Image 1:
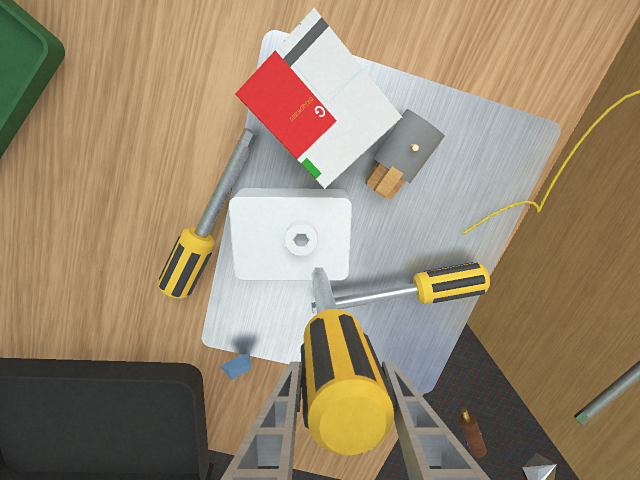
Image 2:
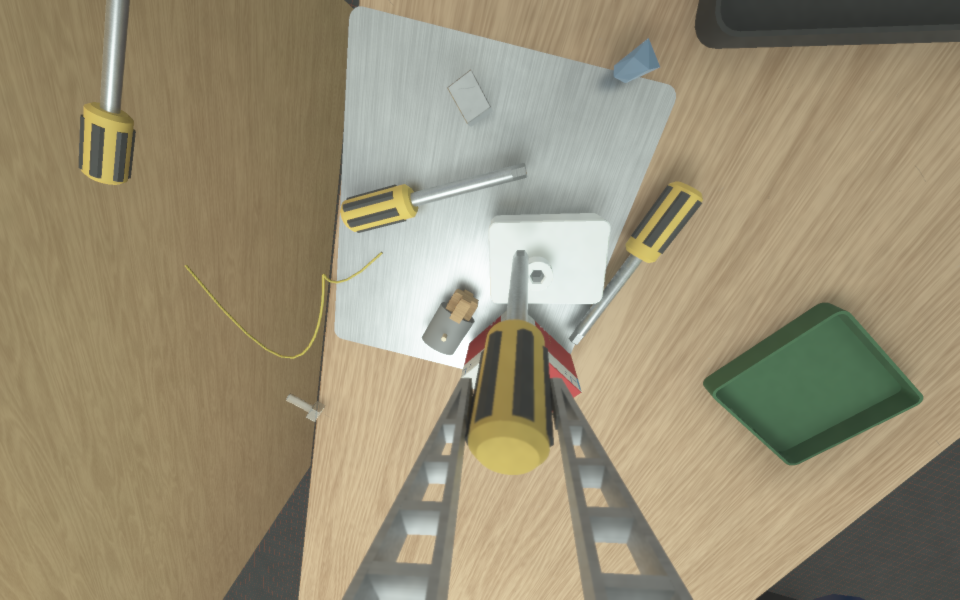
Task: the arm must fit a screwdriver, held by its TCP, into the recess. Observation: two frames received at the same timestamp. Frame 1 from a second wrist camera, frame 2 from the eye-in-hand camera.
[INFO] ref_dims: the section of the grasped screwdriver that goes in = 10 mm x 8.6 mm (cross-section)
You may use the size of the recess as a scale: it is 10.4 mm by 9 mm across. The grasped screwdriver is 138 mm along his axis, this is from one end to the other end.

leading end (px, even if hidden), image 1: [318, 273]
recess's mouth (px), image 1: [301, 240]
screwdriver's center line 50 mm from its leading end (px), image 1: [325, 302]
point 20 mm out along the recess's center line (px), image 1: [300, 252]
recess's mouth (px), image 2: [537, 276]
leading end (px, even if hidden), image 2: [520, 255]
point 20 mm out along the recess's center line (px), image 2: [539, 287]
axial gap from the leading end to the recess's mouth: 11.8 mm
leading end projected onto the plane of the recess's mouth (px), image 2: [520, 251]
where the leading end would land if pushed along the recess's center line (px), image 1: [318, 266]
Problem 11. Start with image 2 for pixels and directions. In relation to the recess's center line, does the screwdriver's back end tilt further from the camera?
yes
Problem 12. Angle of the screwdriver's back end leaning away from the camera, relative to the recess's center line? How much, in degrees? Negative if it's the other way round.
8.1
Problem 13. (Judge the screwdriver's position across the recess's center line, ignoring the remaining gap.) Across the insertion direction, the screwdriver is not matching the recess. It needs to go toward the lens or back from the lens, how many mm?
Back from the lens, 19.9 mm.
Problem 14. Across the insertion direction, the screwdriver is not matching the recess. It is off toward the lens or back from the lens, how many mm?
Toward the lens, 19.9 mm.
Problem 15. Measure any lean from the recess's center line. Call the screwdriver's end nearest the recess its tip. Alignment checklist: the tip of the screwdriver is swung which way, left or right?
right
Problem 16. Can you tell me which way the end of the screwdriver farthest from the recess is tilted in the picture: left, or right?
Left
